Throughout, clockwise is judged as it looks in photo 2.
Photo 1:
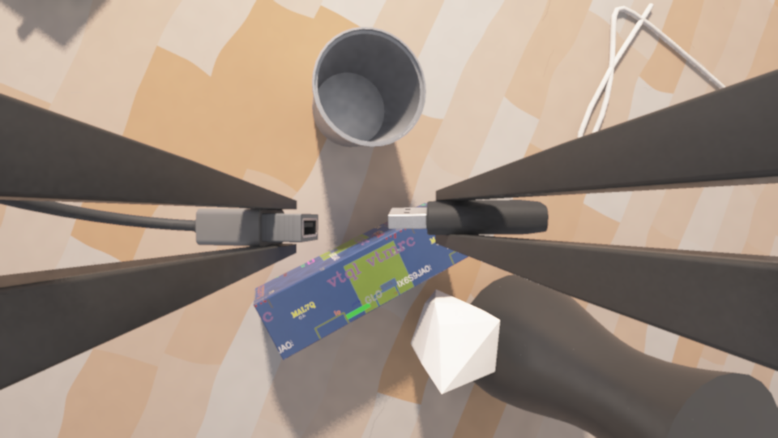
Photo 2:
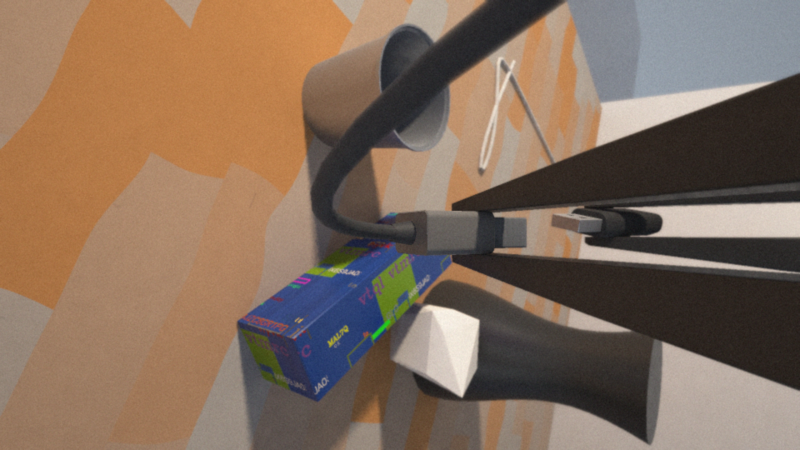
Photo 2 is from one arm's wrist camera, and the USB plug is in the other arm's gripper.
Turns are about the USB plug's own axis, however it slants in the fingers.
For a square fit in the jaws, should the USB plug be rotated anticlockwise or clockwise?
anticlockwise

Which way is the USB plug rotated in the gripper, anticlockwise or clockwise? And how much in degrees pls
11.9° clockwise
